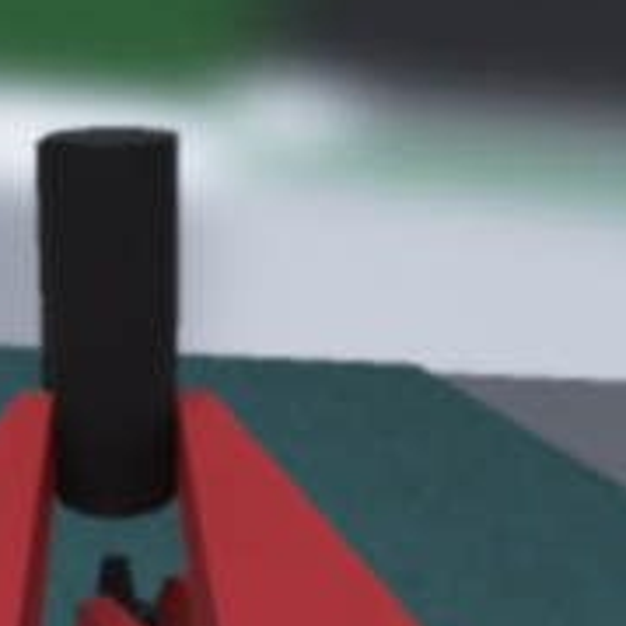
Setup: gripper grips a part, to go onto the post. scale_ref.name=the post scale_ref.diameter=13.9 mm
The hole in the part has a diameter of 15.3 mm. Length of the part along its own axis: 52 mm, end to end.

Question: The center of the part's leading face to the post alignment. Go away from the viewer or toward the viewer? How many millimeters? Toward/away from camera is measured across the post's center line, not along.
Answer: Away, 2.9 mm
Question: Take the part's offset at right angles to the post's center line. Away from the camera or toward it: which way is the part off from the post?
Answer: toward
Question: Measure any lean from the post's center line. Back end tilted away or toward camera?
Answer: toward
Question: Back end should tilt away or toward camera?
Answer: away
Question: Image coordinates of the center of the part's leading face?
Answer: (116, 491)
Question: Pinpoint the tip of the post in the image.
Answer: (114, 557)
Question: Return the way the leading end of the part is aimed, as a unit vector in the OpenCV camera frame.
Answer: [0.01, 0.95, 0.32]
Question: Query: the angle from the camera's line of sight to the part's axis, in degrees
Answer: 63.9°
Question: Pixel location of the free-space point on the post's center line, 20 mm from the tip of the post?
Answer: (112, 427)
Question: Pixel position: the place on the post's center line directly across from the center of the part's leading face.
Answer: (113, 486)
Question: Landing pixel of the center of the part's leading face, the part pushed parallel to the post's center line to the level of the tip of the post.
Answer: (117, 563)
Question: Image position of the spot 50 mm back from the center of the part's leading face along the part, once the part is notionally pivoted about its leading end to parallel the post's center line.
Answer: (110, 148)
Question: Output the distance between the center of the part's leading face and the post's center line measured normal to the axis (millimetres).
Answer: 3.0 mm
